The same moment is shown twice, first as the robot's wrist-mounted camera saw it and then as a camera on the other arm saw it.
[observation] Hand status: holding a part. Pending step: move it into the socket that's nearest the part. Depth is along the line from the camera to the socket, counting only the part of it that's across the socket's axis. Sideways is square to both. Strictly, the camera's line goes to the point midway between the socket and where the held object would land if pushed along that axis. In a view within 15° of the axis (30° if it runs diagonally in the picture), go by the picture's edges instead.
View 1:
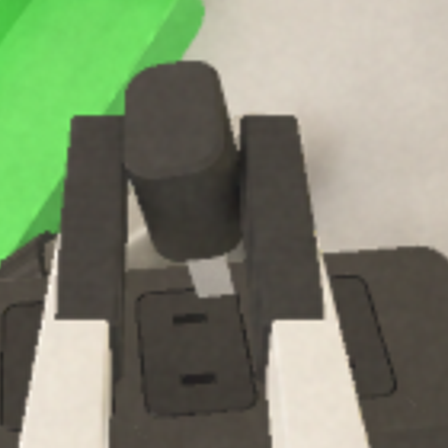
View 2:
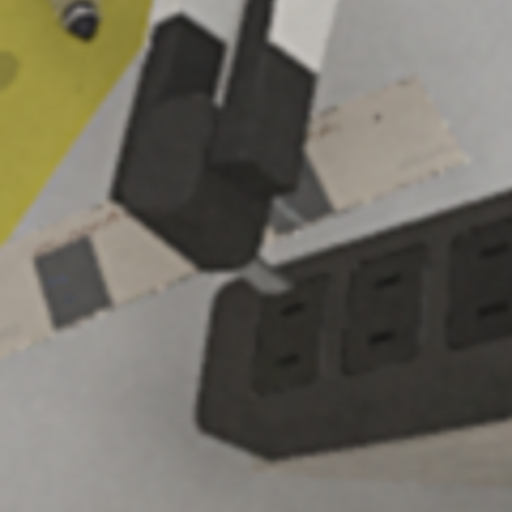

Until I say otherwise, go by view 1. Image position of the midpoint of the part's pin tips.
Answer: (215, 261)

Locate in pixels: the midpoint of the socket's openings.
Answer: (194, 348)

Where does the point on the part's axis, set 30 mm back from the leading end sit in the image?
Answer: (183, 151)

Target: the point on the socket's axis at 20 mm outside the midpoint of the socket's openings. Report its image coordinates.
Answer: (196, 286)

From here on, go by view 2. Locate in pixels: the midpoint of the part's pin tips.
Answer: (285, 258)

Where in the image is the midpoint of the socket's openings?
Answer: (384, 309)

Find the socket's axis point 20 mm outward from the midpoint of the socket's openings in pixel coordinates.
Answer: (321, 269)

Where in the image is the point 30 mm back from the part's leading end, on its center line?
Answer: (197, 179)

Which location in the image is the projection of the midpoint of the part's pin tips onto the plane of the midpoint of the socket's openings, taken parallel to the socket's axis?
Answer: (372, 312)

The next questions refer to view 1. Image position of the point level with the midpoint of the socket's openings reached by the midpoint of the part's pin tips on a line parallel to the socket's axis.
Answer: (209, 346)

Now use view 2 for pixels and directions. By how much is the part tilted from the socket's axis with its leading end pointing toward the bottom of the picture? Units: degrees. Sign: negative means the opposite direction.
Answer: 7

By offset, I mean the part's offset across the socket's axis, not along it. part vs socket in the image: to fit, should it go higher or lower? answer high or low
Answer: high

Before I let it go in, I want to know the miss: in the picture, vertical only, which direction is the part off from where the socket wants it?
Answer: Down

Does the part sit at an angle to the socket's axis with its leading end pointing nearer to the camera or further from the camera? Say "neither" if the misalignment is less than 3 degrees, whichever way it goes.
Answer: further

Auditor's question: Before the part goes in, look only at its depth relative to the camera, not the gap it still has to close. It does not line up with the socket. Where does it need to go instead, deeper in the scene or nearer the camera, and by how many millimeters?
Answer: Nearer the camera, 2 mm

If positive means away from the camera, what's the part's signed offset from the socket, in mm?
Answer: +2 mm
